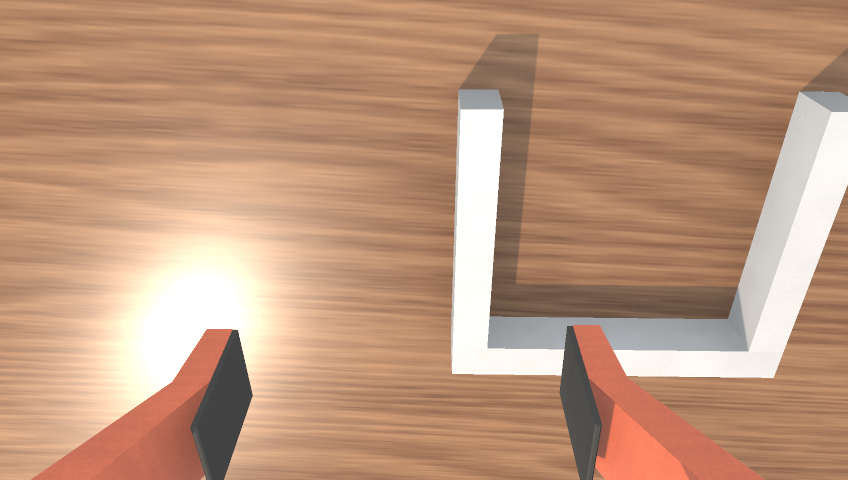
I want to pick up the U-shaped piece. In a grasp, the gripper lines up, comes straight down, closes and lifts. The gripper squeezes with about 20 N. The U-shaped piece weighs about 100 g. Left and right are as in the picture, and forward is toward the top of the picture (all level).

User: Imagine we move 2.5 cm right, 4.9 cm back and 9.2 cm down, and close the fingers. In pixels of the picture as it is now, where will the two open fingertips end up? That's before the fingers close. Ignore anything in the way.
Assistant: [377, 303] and [570, 301]

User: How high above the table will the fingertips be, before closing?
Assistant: 1.4 cm

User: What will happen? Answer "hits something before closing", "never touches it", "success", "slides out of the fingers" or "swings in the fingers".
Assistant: success

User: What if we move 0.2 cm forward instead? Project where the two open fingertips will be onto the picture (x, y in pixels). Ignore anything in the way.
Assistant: [245, 357] and [563, 353]

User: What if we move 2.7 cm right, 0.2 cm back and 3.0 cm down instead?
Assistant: [362, 301] and [635, 297]
